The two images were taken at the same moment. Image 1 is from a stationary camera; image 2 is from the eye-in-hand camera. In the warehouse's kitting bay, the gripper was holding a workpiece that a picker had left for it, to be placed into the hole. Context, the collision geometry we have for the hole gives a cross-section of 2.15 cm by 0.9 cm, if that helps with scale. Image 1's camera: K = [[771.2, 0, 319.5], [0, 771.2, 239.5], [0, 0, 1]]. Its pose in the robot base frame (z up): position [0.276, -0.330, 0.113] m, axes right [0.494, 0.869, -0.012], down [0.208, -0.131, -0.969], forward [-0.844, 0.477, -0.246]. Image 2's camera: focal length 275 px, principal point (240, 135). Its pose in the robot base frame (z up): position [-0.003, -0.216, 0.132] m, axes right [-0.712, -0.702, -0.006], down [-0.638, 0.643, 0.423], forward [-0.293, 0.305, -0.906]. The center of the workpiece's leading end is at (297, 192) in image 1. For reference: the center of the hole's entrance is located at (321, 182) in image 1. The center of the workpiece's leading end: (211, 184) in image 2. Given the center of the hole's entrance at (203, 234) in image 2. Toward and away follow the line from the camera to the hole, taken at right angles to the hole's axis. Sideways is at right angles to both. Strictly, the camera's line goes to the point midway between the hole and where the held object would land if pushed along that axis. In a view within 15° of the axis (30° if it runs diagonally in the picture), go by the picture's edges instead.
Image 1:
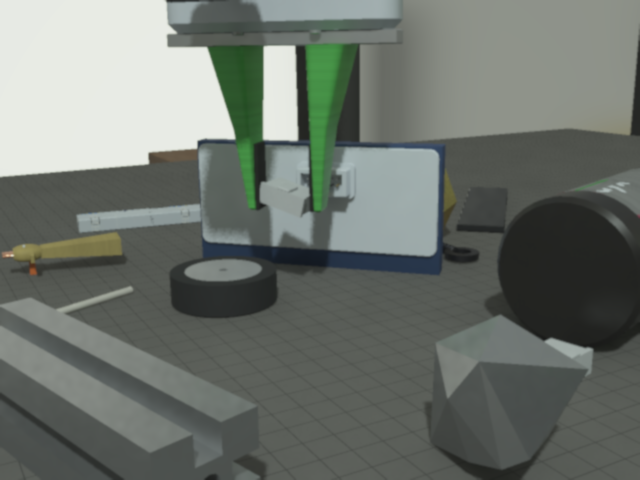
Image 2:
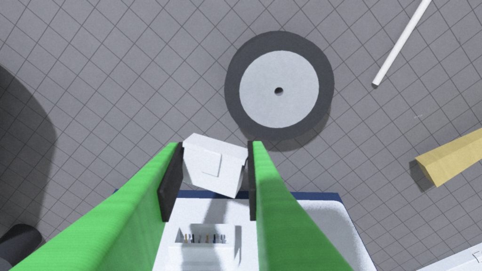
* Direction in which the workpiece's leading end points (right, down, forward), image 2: [-0.19, 0.90, 0.39]
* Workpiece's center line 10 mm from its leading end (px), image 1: (287, 197)

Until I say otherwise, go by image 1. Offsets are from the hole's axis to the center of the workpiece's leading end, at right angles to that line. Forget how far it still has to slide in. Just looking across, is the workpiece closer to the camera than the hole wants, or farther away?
farther away

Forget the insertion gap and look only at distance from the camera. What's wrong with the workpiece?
Too far from the camera.
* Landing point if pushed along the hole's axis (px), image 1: (313, 183)

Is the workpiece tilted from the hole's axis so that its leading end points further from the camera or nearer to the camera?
Nearer

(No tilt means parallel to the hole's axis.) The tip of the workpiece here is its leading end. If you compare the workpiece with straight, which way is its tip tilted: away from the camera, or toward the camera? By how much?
Toward the camera, 9.5 degrees
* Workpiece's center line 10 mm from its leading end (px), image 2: (215, 161)
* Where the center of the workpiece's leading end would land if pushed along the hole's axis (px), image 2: (212, 233)
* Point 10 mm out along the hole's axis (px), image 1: (315, 186)

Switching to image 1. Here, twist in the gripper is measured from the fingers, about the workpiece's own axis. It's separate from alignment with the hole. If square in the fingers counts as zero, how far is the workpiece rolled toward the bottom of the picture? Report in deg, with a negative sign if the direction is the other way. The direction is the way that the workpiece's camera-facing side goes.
15.1
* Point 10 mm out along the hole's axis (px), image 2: (202, 215)
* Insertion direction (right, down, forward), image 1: [0.29, -0.24, 0.93]
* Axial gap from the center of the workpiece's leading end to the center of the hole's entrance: 24.7 mm
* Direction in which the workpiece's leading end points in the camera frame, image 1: [0.45, -0.25, 0.86]

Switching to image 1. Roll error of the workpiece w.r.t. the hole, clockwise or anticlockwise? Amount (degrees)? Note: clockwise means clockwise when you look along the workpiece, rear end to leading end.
Clockwise, 15.1°

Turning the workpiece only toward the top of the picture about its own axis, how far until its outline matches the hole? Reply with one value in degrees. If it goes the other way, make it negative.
15.1
